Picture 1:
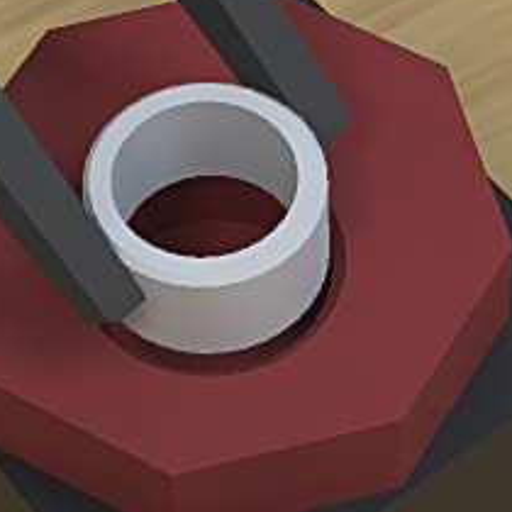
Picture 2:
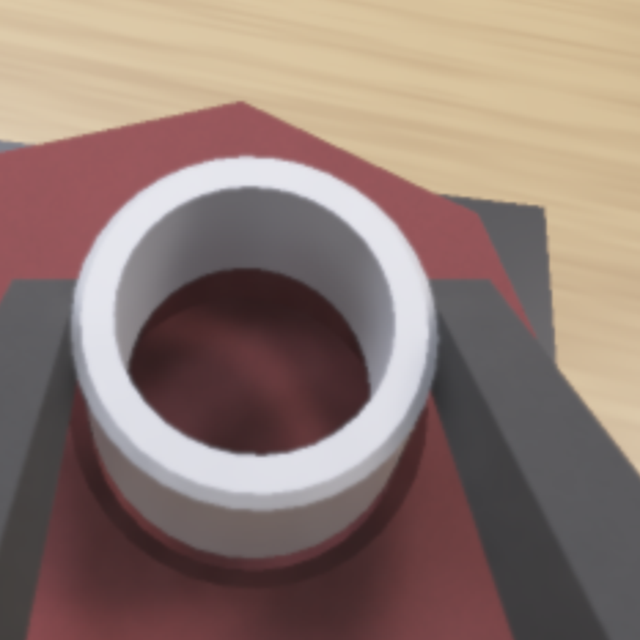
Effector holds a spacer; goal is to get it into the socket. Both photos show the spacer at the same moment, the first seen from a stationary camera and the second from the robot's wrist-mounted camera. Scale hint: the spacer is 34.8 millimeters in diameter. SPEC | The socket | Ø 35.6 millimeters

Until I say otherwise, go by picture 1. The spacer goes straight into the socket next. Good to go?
Yes. It's lined up and straight, so guide it straight in.
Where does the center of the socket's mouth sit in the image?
[211, 259]
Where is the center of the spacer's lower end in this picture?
[210, 250]
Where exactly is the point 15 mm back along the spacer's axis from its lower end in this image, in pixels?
[205, 194]
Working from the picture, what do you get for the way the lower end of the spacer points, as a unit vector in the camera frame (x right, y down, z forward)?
[0.07, 0.58, 0.81]
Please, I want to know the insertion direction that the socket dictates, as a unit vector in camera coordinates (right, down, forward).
[0.07, 0.58, 0.81]
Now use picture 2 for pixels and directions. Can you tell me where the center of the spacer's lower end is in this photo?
[247, 381]
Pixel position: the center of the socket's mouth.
[247, 387]
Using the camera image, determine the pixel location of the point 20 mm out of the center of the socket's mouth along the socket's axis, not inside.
[253, 313]
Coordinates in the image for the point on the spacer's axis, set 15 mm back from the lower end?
[252, 326]
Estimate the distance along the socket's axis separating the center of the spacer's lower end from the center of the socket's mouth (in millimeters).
2.3 mm
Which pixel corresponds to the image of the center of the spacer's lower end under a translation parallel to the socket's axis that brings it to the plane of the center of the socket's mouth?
[247, 388]
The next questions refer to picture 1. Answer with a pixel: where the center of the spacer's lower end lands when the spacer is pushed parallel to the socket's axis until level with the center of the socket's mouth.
[210, 258]
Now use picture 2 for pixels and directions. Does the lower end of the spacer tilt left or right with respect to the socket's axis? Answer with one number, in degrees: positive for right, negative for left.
0
